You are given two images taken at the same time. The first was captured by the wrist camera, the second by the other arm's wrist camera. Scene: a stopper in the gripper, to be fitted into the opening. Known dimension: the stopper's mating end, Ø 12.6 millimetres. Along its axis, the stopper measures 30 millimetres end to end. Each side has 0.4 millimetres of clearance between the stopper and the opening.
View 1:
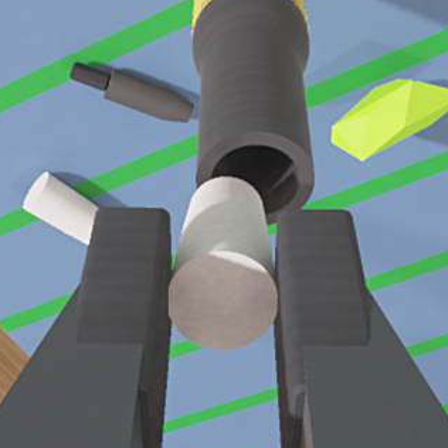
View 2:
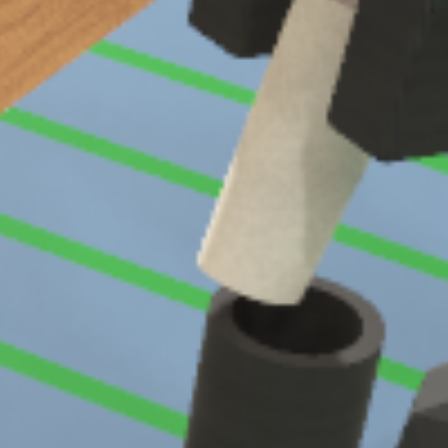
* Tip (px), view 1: [226, 211]
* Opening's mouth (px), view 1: [255, 181]
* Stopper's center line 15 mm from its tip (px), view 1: [224, 252]
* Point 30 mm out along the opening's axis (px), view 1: [260, 325]
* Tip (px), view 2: [248, 279]
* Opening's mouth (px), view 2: [296, 318]
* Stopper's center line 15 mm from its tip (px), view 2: [307, 142]
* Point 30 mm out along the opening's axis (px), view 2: [351, 46]
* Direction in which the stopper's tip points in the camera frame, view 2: [-0.32, 0.83, 0.46]
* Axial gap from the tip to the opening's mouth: 0.31 cm
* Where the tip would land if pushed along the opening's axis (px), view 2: [243, 305]
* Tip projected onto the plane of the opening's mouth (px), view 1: [226, 199]

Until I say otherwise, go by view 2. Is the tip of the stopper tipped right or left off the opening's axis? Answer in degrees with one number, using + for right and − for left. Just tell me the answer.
-12

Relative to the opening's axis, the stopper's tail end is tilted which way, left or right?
Right

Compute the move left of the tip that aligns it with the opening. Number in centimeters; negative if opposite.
-0.55

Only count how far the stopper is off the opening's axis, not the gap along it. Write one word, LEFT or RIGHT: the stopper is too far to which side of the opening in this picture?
LEFT

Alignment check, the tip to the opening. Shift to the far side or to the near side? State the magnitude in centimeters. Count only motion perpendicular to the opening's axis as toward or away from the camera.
Near side, 0.08 cm

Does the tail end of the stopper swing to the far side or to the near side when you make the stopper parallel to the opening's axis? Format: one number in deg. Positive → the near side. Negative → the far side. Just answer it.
+13
